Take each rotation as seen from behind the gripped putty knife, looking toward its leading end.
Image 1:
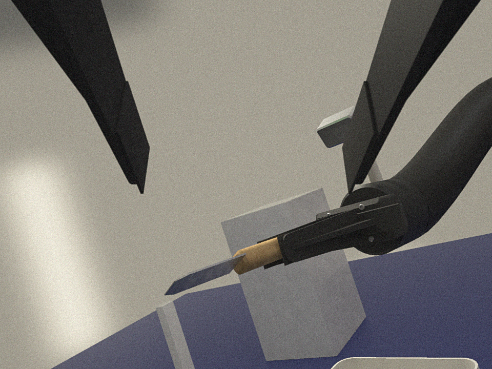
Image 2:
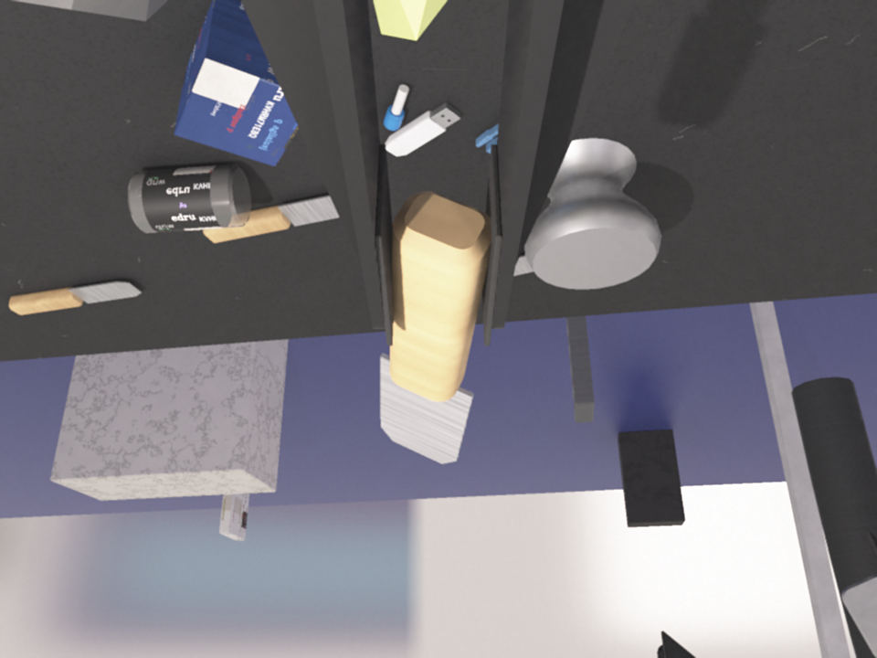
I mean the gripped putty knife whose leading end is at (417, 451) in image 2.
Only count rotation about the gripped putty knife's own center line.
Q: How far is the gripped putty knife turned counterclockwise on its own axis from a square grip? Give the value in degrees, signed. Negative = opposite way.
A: -25

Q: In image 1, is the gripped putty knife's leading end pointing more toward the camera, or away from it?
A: toward

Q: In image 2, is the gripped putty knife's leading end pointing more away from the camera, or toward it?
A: away
